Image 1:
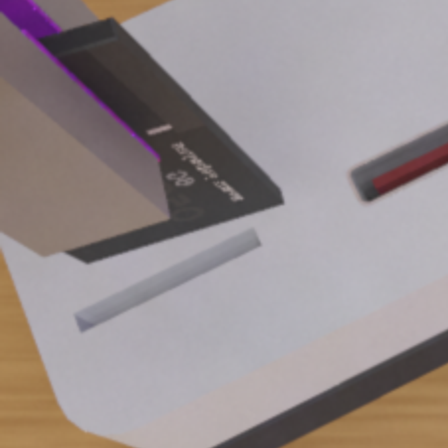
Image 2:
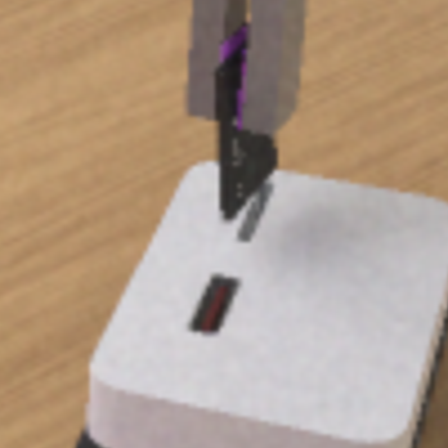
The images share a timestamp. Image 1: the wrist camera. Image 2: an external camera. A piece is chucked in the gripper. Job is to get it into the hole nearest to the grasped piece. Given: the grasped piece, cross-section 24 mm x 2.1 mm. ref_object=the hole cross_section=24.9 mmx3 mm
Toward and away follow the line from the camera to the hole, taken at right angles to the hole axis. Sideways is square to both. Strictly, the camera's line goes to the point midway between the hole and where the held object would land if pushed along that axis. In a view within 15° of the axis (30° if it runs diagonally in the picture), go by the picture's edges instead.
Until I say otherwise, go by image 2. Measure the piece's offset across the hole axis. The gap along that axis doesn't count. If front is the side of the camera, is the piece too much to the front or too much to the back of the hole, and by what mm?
Too much to the front, 7.0 mm.
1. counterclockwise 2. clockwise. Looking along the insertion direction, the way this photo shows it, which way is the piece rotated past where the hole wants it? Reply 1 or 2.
2
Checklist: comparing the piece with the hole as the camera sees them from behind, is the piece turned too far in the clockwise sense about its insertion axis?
Yes
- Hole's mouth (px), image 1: [168, 279]
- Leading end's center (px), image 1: [185, 226]
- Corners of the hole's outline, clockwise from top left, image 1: [73, 313], [253, 226], [262, 245], [80, 333]
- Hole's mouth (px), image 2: [255, 210]
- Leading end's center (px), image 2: [249, 194]
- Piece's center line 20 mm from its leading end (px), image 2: [245, 102]
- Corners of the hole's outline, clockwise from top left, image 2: [261, 180], [275, 183], [250, 242], [234, 239]
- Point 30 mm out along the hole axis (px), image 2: [267, 78]
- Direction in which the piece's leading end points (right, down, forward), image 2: [0.12, 0.91, 0.40]
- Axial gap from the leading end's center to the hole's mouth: 7.7 mm
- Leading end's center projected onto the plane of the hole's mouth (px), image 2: [246, 227]
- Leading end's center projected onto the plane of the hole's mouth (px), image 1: [220, 256]
